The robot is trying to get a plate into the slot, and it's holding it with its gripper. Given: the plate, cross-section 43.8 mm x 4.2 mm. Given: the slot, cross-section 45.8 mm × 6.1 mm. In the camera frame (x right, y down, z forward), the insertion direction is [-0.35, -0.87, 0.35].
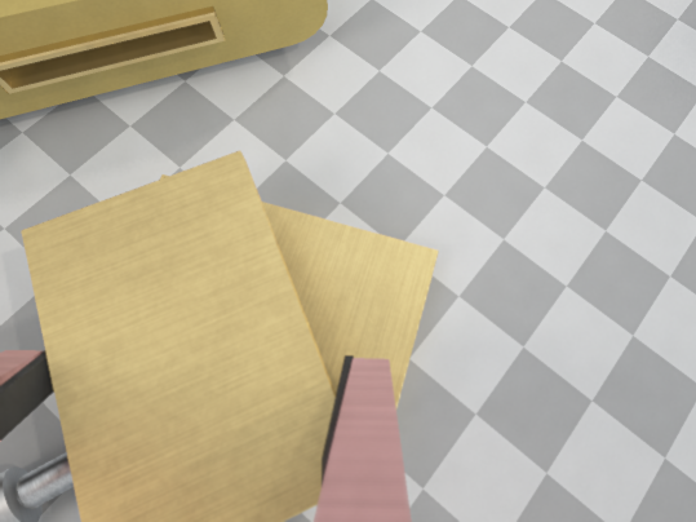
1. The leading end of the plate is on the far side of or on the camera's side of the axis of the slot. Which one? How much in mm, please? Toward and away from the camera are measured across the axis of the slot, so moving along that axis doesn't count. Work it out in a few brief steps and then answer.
Tip at (138, 192), slot at (112, 54)
Gap along the axis ≈ 36.3 mm
Pushed straight in, it lands at (109, 55)
Its miss has a component of 0.9 px away from the camera
Scale that way ≈ 3.14 px/mm
Offset = 0.9 / 3.14 = 0.3 mm
So: far side, 0.3 mm
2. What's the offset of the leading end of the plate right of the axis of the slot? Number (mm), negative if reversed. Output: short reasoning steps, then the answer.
Tip at (138, 192), slot at (112, 54)
Gap along the axis ≈ 36.3 mm
Pushed straight in, it lands at (109, 55)
Its miss has a component of 2.5 px left
Scale that way ≈ 4.94 px/mm
Offset = 2.5 / 4.94 = 0.5 mm
So: -0.5
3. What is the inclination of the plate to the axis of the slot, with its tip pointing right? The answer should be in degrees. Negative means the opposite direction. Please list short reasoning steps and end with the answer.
Tip at (138, 192)
50 mm back along its center line: (210, 433)
If it were straight, that would be at (191, 441)
The difference has a component of 20.5 px right
At about 6.42 px/mm, that's 20.5 / 6.42 = 3.2 mm
Its tail end leans asin(3.2 / 50) = 4° that way, so its tip points left
So: -4
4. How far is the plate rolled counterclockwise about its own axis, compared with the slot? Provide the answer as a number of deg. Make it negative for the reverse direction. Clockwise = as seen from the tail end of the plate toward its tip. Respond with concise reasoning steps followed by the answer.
Across its tip, its midline runs from (27, 233) to (242, 154)
Matched to the slot, that would run from (25, 232) to (243, 156)
So it's rolled about 2° counterclockwise
So: +2
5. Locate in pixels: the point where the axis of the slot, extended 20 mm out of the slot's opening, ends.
(127, 126)
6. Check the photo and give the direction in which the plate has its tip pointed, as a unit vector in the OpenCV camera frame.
[-0.41, -0.85, 0.33]
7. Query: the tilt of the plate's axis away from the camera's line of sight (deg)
59°
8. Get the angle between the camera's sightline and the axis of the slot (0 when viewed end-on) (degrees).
48°
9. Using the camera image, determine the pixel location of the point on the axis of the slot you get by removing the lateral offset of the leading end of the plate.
(141, 191)
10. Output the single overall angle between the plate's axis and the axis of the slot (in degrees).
4°
